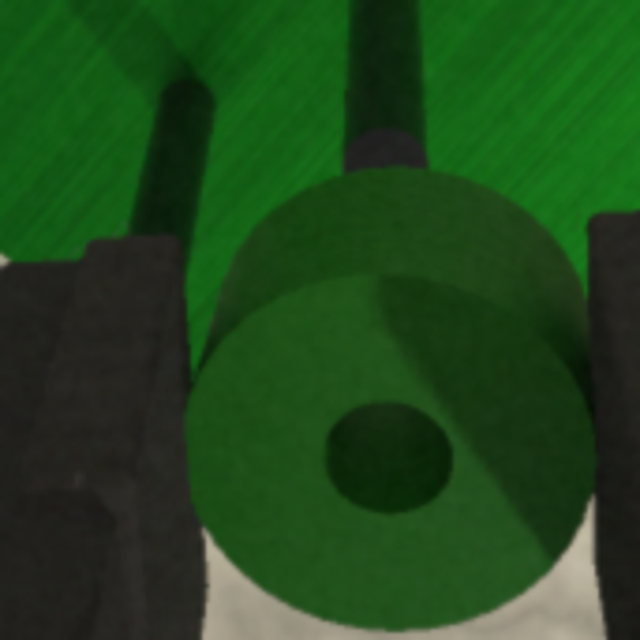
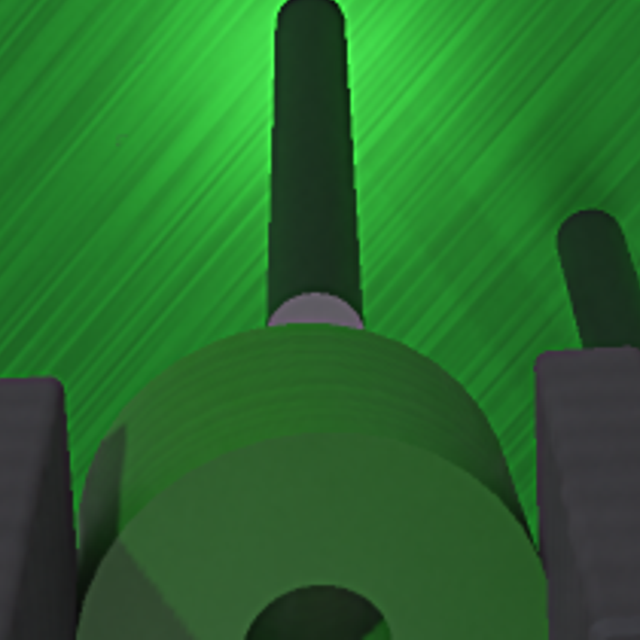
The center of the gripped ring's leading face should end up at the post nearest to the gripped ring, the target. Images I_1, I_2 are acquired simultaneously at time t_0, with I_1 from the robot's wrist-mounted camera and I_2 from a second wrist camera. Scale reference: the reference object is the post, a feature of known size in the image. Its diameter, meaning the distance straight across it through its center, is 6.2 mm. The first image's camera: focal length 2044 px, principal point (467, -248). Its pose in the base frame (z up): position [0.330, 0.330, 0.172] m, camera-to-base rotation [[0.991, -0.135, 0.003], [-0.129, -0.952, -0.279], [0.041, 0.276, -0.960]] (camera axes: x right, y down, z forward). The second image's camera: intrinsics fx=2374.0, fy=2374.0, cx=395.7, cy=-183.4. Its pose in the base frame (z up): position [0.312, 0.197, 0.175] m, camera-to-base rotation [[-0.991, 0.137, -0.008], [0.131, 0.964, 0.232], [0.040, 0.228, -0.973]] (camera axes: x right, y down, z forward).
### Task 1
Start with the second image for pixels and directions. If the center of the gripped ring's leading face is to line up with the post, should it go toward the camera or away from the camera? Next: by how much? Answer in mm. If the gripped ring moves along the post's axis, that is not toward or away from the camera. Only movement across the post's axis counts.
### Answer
Toward, 0.1 mm
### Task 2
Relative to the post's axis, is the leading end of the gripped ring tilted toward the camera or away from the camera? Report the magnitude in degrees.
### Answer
Away, 1°
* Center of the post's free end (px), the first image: (385, 167)
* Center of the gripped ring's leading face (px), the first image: (403, 334)
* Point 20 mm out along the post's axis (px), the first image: (385, 318)
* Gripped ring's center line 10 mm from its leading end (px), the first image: (391, 432)
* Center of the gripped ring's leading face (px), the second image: (297, 523)
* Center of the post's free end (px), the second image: (315, 339)
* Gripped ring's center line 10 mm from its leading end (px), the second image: (313, 626)
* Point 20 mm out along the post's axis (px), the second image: (317, 503)
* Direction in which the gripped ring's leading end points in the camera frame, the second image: [-0.12, -0.22, 0.97]
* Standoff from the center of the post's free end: 21.9 mm
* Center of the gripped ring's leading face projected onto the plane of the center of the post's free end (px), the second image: (297, 340)
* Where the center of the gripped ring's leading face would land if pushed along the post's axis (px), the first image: (400, 166)
